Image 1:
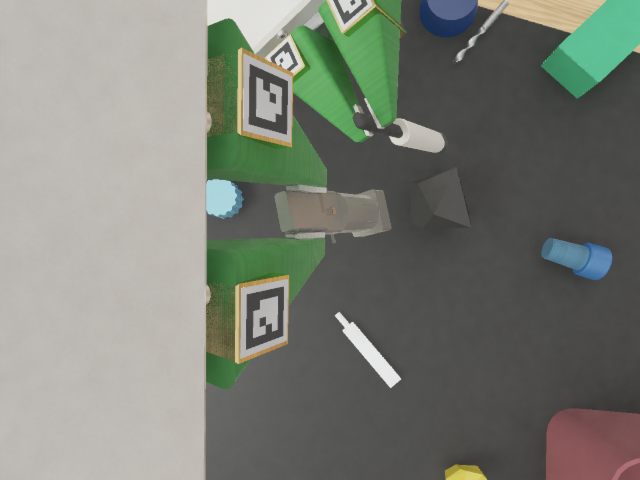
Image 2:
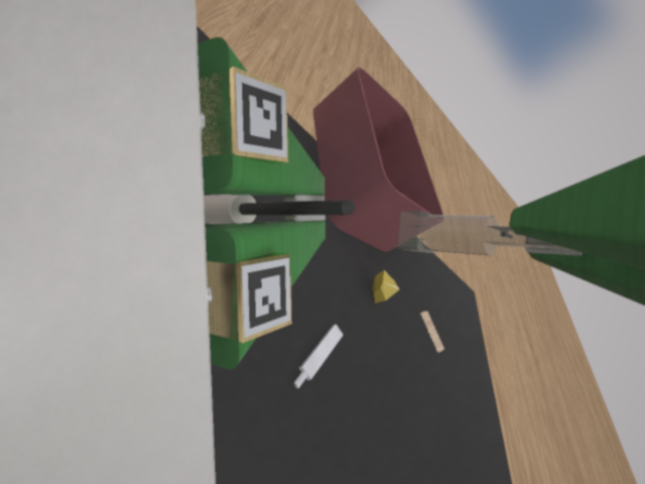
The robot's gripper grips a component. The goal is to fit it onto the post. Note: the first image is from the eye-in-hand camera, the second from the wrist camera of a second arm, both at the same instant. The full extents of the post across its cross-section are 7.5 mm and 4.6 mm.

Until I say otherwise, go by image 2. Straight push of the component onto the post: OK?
Not yet. Swing the component's back end 6 degrees away from the viewer, pivoting on its leading end. Roll it 10 degrees anticlockwise, as seen from its back end. Shift the component 8.3 mm toward the top of the picture and 40.4 mm toward the viewer. Then guide it straight on.
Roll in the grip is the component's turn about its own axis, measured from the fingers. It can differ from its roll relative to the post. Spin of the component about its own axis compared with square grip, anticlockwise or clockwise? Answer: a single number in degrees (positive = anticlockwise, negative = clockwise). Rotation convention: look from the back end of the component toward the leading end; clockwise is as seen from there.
16
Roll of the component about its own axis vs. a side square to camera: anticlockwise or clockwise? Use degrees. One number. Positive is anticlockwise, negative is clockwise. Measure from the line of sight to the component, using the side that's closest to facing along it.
-5
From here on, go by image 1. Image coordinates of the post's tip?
(357, 120)
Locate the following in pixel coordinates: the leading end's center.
(373, 213)
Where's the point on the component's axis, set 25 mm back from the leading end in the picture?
(342, 213)
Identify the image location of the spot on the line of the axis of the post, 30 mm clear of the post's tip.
(321, 109)
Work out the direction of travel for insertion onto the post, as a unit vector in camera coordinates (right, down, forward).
[0.54, -0.13, 0.83]
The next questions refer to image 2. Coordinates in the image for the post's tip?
(350, 207)
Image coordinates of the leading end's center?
(409, 232)
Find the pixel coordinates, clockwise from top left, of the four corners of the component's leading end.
(400, 210), (422, 217), (418, 251), (396, 248)
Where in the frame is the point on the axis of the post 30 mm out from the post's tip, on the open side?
(445, 206)
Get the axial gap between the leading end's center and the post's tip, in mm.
2.3
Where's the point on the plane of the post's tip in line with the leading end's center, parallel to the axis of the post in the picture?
(404, 231)
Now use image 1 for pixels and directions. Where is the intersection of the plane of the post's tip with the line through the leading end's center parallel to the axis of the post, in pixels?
(375, 213)
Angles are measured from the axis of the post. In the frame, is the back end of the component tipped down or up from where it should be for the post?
up
